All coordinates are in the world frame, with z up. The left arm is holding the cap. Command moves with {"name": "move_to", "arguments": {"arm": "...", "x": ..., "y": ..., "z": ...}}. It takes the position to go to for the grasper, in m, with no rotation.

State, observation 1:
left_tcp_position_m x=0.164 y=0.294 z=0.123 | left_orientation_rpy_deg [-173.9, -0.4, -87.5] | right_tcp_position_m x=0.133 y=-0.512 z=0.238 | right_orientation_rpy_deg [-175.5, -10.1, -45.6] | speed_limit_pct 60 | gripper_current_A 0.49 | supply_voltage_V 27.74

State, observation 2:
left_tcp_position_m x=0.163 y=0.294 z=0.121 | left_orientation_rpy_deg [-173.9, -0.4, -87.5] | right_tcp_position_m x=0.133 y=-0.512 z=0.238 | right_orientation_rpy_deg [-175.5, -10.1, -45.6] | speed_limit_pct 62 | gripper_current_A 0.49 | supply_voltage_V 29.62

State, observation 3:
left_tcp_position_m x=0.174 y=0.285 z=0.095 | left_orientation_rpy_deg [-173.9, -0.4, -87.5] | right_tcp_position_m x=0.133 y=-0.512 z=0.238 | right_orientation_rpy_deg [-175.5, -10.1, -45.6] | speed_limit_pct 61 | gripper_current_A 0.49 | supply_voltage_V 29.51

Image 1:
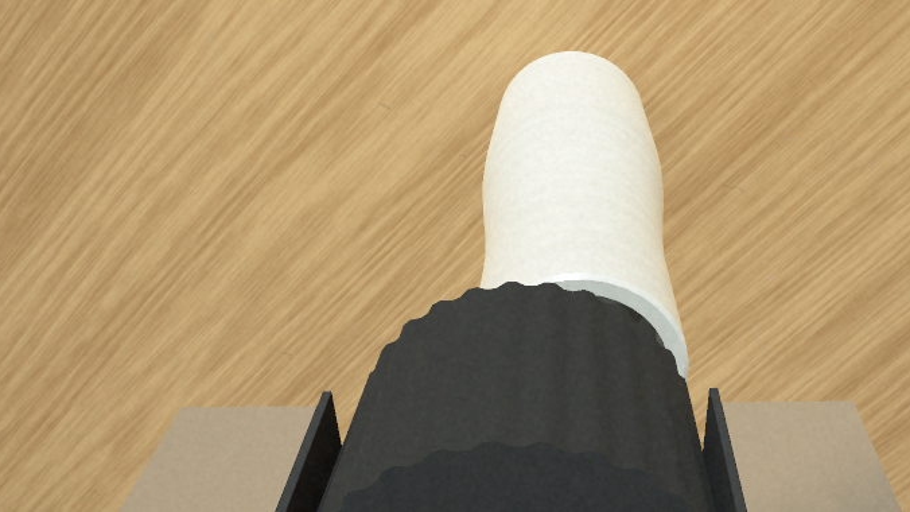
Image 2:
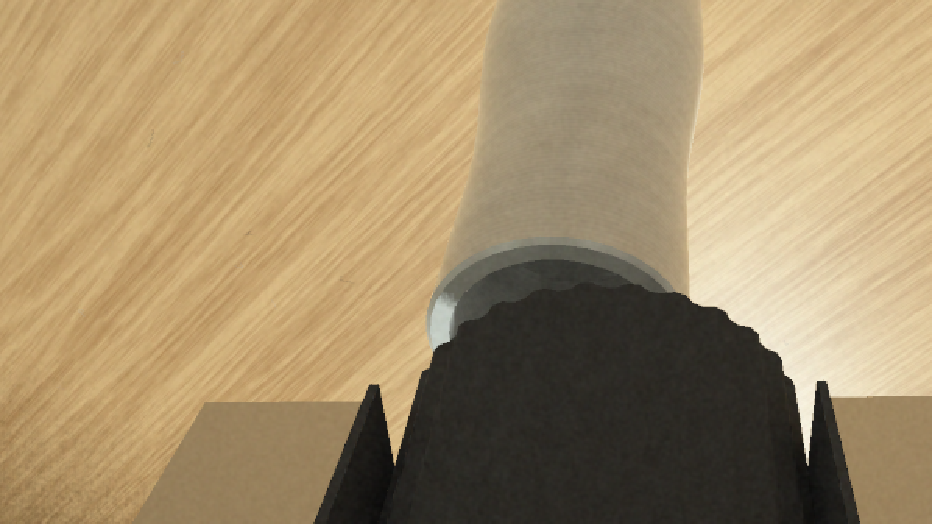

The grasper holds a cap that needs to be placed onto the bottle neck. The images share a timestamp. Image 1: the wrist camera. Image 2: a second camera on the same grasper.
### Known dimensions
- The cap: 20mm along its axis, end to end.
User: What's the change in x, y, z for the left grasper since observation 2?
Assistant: x=0.011 y=-0.009 z=-0.026

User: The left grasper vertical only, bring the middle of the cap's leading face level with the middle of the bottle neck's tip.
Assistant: {"name": "move_to", "arguments": {"arm": "left", "x": 0.174, "y": 0.285, "z": 0.087}}
